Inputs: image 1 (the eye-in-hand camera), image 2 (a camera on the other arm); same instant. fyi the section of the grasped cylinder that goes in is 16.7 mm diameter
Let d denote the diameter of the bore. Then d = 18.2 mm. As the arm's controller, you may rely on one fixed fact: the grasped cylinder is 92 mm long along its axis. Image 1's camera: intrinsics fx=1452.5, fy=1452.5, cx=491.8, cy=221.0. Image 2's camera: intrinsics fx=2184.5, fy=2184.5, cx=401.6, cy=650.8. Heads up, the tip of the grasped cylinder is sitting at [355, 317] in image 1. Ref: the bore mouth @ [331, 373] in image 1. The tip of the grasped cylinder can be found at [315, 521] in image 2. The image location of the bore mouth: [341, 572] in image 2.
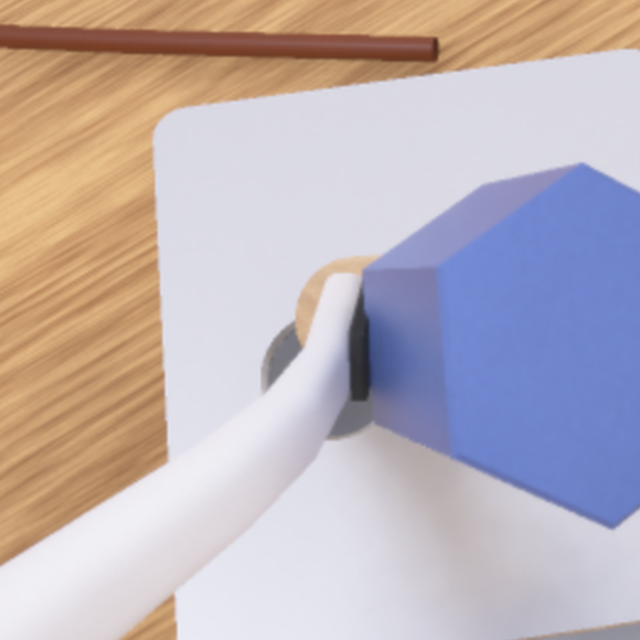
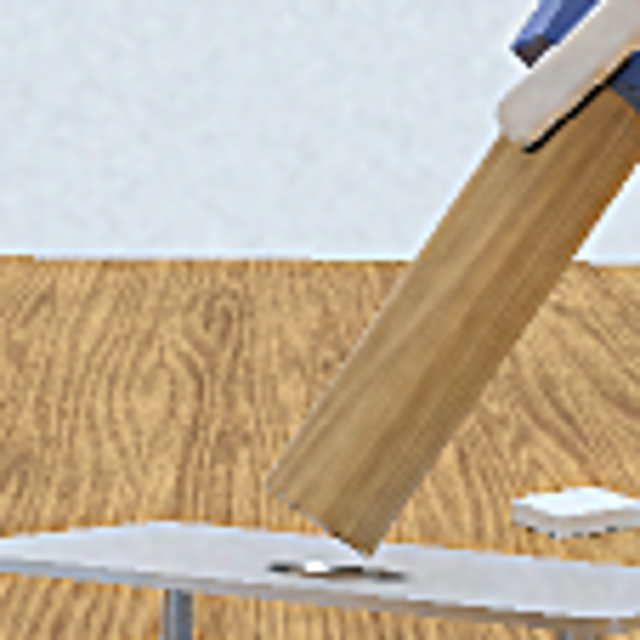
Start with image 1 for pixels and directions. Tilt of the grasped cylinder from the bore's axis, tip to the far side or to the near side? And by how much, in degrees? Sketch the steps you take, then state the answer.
Tip at [355, 317]
50 mm back along its center line: [454, 329]
If it were straight, that would be at [310, 127]
The difference has a component of 200.6 px to the near side
At about 8.4 px/mm, that's 200.6 / 8.4 = 23.9 mm
Its rear end leans asin(23.9 / 50) = 29° that way, so its tip points to the far side
Final answer: 29° to the far side
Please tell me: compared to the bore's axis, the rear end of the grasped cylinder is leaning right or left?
right
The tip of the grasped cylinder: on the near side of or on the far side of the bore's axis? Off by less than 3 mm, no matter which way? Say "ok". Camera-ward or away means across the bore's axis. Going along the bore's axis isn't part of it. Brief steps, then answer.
Image 1: tip at [355, 317], bore at [331, 373]
Image 2: tip at [315, 521], bore at [341, 572]
Let g be the gap along the axis, d the offset away from image 1's camera, and s the offset to the right in image 1
s ≈ 5.2 mm
In image 1 it looks 6.3 mm out along the axis: 0.39 g + 0.92 d - 0.03 s = 6.3
In image 2 it looks 6.3 mm out along the axis: 1.0 g + 0.02 d + 0.09 s = 6.3
Solving: g = 5.7 mm, d = 4.6 mm
Final answer: far side
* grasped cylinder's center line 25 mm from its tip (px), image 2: [426, 357]
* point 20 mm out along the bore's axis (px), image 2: [352, 411]
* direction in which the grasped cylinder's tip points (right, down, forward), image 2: [-0.56, 0.83, 0.00]
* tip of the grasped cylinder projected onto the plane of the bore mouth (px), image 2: [312, 566]
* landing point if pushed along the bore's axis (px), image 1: [359, 333]
